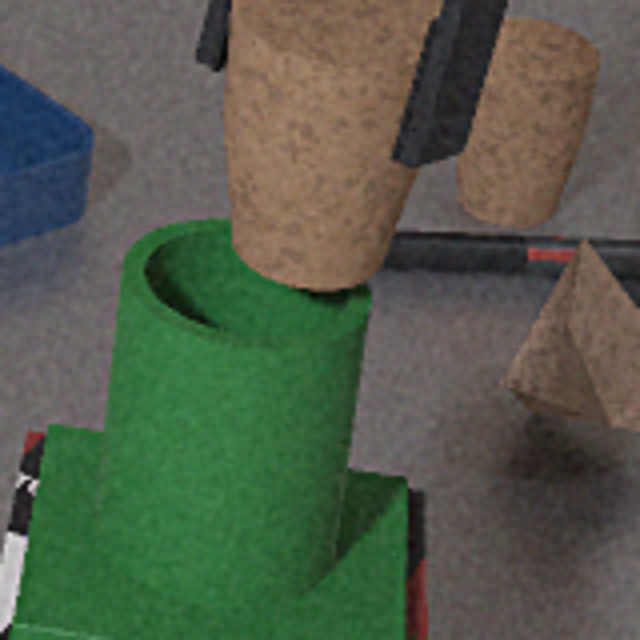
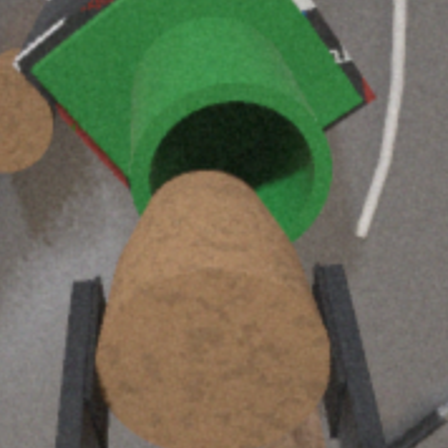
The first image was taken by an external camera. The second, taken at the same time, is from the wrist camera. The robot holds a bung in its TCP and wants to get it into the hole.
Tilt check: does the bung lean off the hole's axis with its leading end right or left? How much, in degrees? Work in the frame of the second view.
2.2 deg right
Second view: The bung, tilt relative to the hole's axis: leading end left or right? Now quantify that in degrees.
2.2 deg right
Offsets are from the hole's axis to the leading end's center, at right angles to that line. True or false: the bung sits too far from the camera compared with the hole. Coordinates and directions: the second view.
True
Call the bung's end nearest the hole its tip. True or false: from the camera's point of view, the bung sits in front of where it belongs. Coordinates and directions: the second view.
False
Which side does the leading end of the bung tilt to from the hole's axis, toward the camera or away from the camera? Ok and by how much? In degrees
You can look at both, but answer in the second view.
3.3 deg away
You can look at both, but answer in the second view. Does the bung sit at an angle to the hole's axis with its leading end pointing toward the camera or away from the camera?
away
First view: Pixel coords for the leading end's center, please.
(307, 246)
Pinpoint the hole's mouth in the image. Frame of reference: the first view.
(246, 281)
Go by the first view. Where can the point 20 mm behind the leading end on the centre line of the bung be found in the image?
(323, 137)
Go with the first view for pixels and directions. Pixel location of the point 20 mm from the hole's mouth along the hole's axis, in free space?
(260, 168)
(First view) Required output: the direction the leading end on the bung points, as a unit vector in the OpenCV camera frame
[-0.03, 0.89, 0.45]
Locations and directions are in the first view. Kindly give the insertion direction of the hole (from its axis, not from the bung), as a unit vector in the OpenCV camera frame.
[-0.04, 0.92, 0.39]
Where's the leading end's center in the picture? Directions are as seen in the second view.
(205, 228)
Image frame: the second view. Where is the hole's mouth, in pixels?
(232, 178)
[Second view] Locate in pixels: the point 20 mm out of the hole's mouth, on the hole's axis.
(245, 233)
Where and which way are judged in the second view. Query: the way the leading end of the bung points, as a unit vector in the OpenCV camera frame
[-0.07, -0.52, 0.85]
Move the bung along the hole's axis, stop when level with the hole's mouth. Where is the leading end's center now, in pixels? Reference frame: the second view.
(202, 210)
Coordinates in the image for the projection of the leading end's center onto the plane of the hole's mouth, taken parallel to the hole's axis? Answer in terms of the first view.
(302, 283)
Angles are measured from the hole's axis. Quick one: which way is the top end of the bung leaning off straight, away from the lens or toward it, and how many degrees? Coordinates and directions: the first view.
Toward the lens, 4.0°
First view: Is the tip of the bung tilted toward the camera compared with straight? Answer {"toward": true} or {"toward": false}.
{"toward": false}
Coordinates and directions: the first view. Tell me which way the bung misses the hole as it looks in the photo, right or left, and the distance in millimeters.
Right, 8.5 millimeters
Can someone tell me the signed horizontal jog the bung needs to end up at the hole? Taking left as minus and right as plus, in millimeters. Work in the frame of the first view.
-8.5 mm
